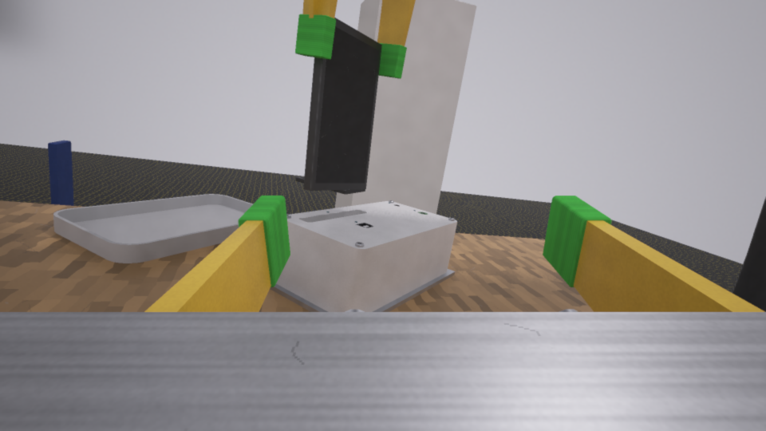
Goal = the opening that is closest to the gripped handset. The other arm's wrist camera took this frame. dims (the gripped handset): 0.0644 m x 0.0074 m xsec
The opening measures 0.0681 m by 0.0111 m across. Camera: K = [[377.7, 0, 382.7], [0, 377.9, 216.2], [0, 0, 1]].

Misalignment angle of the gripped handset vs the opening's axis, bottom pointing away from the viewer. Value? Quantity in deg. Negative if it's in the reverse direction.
-5
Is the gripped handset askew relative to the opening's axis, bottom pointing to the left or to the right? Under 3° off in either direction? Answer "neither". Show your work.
Bottom at (337, 189)
50 mm back along its center line: (344, 118)
If it were straight, that would be at (346, 118)
The difference has a component of 2.1 px to the left
At about 1.44 px/mm, that's 2.1 / 1.44 = 1.5 mm
Its back end leans asin(1.5 / 50) = 2° that way, so its bottom points to the right
Final answer: neither
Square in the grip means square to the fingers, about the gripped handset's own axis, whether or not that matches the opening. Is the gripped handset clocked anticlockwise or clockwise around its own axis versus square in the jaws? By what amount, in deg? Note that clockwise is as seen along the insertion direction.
5° anticlockwise
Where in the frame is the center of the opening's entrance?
(336, 215)
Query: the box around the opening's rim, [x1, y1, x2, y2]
[297, 209, 368, 222]
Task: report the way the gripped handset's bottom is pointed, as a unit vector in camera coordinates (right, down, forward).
[-0.12, 0.98, 0.16]
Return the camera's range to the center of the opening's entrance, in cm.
29.1 cm
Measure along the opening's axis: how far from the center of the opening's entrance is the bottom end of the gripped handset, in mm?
21.9 mm
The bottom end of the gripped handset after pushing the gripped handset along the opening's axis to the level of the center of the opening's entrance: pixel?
(333, 218)
